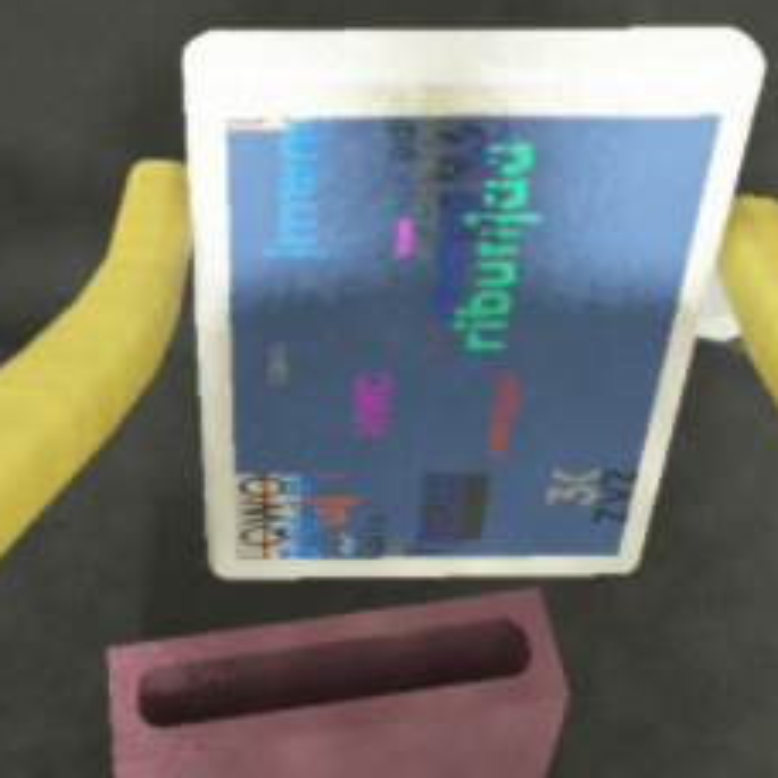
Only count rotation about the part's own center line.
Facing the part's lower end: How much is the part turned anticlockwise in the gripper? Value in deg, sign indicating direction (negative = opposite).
-4
